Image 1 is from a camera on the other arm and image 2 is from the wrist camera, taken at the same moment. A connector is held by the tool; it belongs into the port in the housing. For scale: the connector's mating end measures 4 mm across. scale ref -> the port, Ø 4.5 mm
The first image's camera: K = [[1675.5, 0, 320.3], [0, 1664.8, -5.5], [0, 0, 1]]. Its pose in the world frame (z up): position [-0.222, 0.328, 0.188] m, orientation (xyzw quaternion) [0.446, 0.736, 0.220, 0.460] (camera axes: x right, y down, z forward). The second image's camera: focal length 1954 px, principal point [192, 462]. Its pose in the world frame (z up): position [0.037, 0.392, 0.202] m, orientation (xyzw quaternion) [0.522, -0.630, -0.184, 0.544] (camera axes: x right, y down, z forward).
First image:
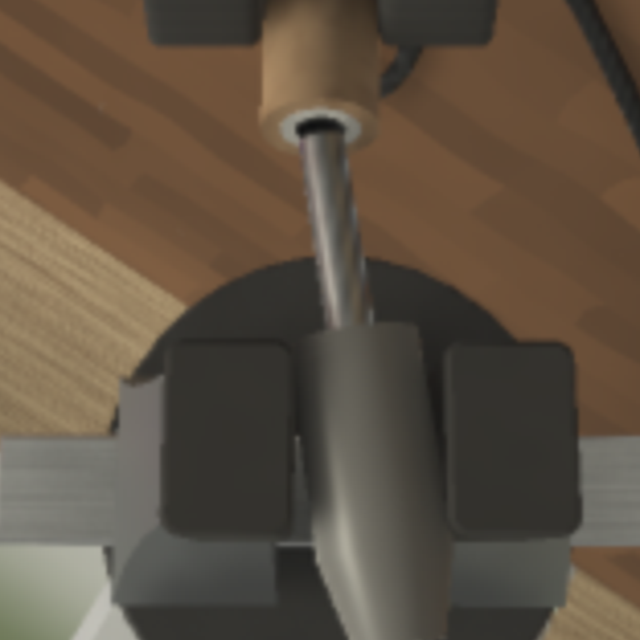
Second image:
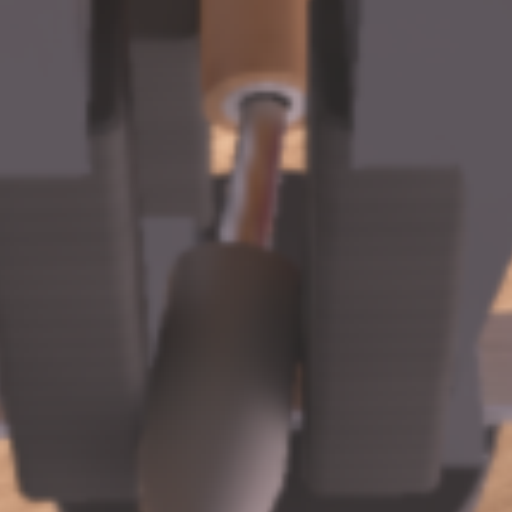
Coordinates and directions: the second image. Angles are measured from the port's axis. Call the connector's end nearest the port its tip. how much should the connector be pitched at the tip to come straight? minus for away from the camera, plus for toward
+11.7°
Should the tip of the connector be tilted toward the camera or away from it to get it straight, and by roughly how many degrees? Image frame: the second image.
Toward the camera, 11.7°
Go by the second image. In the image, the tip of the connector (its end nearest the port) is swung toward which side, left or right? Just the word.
right
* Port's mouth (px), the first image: [320, 129]
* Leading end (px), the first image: [320, 133]
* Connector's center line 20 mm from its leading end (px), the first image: [356, 363]
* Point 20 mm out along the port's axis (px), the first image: [320, 346]
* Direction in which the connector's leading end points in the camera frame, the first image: [-0.15, -0.91, 0.38]
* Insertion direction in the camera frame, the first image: [0.00, -0.82, 0.57]
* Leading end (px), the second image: [265, 109]
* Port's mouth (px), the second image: [264, 105]
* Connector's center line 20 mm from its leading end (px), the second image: [234, 305]
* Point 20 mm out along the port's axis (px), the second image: [272, 328]
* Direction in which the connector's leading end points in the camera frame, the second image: [0.14, -0.84, 0.52]
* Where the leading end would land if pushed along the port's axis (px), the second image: [264, 105]
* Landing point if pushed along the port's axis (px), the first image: [320, 129]
